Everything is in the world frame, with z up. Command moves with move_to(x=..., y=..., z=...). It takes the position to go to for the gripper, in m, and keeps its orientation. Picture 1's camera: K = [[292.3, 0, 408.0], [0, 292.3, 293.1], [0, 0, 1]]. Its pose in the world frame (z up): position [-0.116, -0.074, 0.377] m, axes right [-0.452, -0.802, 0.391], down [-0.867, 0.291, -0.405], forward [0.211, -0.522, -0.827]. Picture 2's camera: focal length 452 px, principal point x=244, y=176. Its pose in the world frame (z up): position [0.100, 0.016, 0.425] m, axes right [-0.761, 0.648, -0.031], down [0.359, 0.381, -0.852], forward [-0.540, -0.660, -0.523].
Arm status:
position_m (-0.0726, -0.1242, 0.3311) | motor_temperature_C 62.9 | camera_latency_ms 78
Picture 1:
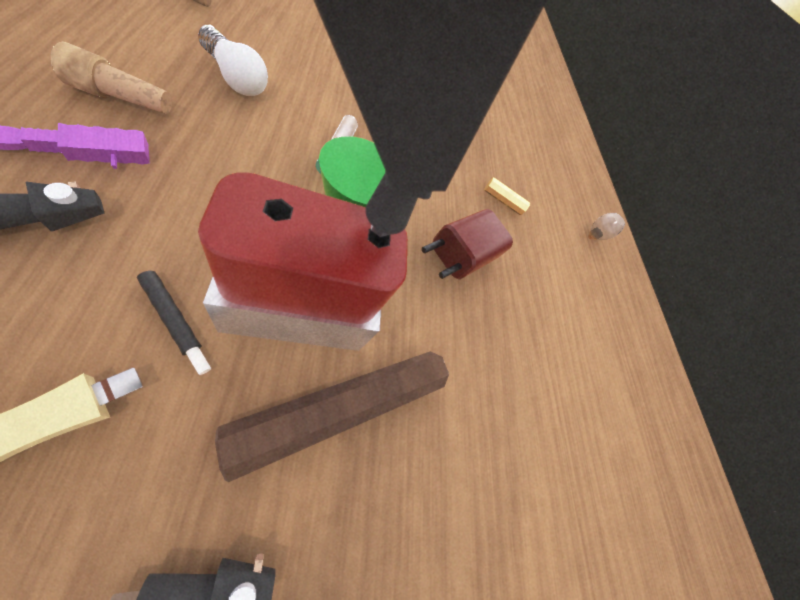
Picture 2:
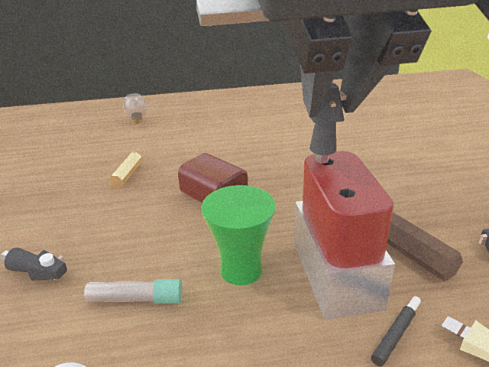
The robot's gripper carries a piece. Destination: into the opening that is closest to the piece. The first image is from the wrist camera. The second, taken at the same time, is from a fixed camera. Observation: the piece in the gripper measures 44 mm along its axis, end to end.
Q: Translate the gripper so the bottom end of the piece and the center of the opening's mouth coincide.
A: move_to(x=-0.0752, y=-0.1228, z=0.3297)
